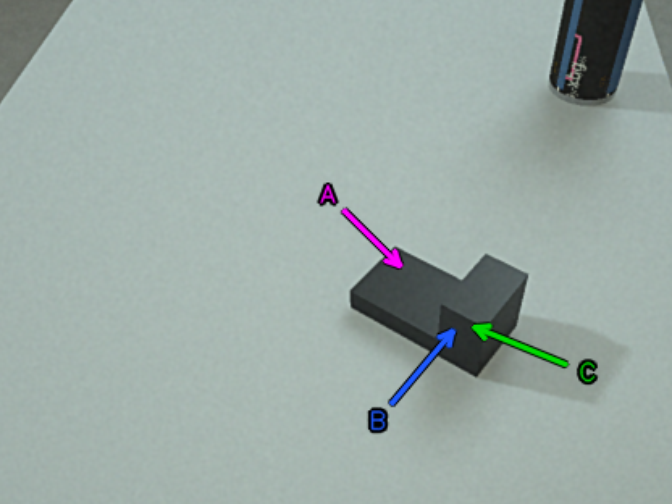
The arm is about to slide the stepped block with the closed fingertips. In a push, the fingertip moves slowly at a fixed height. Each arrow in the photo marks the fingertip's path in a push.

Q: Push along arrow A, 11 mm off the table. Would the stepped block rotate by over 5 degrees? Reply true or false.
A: false
